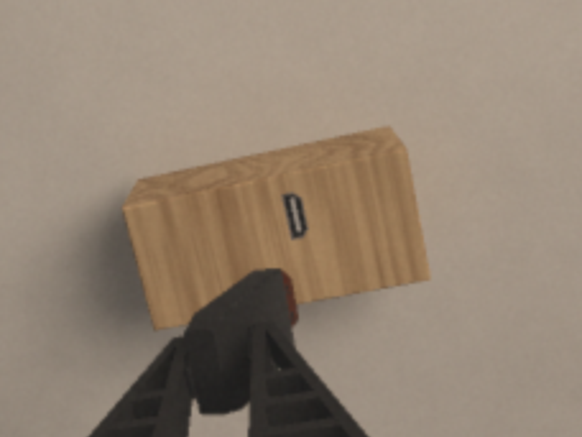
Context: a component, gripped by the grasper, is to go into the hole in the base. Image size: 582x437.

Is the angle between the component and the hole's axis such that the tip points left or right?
Right
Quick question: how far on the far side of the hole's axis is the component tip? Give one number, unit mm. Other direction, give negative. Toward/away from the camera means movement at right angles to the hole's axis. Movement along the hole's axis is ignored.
-3.2
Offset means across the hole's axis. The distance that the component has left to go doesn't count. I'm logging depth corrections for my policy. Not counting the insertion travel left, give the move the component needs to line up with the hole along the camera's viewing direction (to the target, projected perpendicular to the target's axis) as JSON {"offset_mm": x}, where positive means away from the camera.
{"offset_mm": 3.2}
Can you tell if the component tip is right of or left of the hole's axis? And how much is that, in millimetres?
Left, 4.7 mm
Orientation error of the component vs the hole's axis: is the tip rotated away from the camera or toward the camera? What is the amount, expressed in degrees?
Away, 7°
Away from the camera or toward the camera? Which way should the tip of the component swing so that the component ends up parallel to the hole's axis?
Toward
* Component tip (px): [286, 298]
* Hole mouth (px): [295, 215]
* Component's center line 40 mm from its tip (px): [223, 356]
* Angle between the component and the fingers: 20°
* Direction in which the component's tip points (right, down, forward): [0.43, -0.15, 0.89]
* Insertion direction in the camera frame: [0.11, -0.24, 0.96]
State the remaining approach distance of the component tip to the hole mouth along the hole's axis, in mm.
Unclear from this far: roughly 70 to 98 mm. A closer look would settle it.
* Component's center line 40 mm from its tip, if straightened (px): [292, 379]
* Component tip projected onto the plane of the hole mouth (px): [280, 207]
